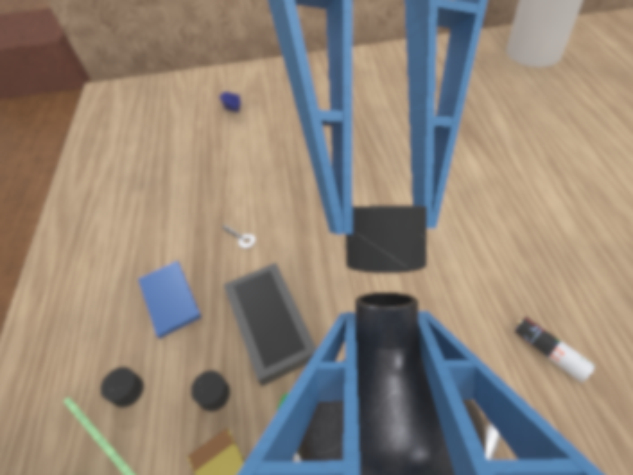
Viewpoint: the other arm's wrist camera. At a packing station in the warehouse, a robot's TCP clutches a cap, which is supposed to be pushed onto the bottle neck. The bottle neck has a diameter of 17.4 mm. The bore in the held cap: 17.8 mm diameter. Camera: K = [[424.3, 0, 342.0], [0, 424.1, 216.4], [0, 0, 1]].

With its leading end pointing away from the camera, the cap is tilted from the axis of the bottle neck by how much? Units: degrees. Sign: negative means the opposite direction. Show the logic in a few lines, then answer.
If it were straight, the cap would be seen about 80° from end-on
It's seen about 80° from end-on
Its back end leans 80 - 80 = 0°
Answer: 0
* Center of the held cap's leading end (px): (386,265)
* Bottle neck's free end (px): (386,299)
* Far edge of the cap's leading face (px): (385,259)
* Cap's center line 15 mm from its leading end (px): (385,210)
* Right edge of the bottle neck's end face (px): (418,299)
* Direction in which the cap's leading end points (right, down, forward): [0.02, 1.00, 0.07]
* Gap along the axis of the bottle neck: 9.3 mm
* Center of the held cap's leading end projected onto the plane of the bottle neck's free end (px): (386,299)
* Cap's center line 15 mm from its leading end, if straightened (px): (385,210)
